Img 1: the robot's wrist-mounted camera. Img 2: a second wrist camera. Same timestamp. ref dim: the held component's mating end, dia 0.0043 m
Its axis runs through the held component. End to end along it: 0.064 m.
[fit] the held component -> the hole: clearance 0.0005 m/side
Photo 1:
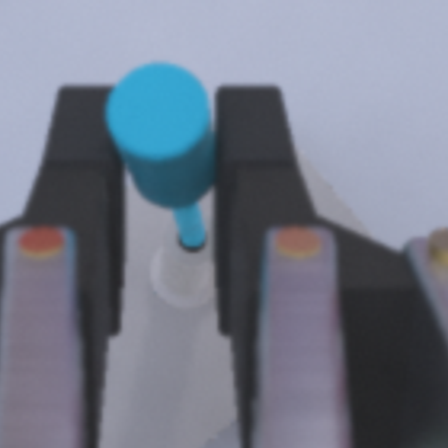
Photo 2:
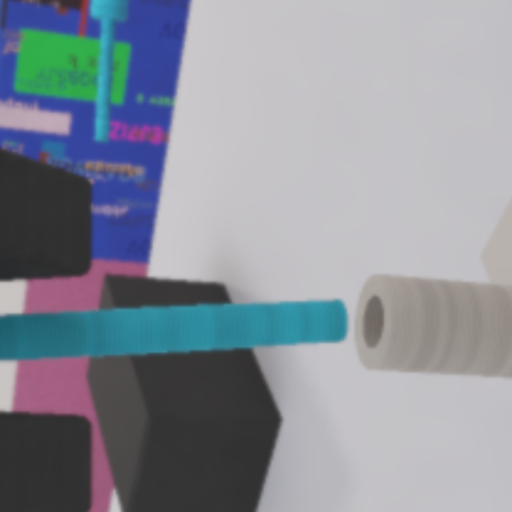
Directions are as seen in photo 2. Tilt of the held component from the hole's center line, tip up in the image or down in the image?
Up
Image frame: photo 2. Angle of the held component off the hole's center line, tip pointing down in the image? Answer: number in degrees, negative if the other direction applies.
-6
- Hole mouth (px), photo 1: (192, 237)
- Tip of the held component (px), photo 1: (192, 234)
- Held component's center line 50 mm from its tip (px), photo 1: (167, 144)
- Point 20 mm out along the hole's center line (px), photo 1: (199, 208)
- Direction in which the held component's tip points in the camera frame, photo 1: [0.08, 0.35, 0.93]
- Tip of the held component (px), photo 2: (339, 320)
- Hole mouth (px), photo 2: (373, 322)
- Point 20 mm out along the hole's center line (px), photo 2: (183, 308)
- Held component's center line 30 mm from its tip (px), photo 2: (42, 335)
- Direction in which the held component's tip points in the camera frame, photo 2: [0.93, -0.08, 0.36]
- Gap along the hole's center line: 4 mm
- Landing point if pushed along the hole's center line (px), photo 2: (374, 323)
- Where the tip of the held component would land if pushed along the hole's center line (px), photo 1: (191, 239)
